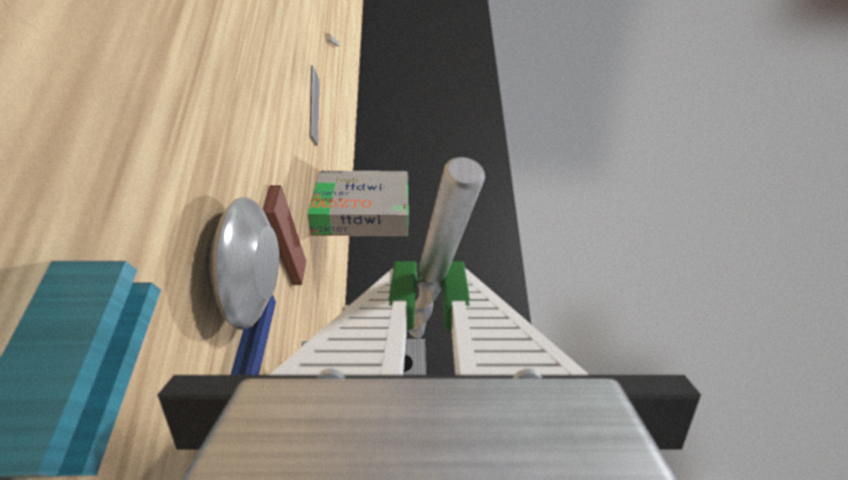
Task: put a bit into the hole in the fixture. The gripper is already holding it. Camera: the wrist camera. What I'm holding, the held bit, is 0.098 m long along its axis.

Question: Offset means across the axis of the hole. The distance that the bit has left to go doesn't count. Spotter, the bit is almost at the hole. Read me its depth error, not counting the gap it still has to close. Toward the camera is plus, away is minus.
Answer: -2.6 mm

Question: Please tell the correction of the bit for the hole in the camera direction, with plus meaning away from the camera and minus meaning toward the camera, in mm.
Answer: -2.6 mm

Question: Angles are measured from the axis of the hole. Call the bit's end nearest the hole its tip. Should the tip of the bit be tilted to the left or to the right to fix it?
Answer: The tip should be tilted to the right.

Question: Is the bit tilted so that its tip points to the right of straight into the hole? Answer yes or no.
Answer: no

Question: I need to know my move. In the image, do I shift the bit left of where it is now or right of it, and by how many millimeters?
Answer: Left of it, 3.0 mm

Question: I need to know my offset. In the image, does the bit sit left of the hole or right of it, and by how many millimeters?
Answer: Right of it, 3.0 mm

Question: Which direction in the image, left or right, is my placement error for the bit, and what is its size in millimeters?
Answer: Right, 3.0 mm
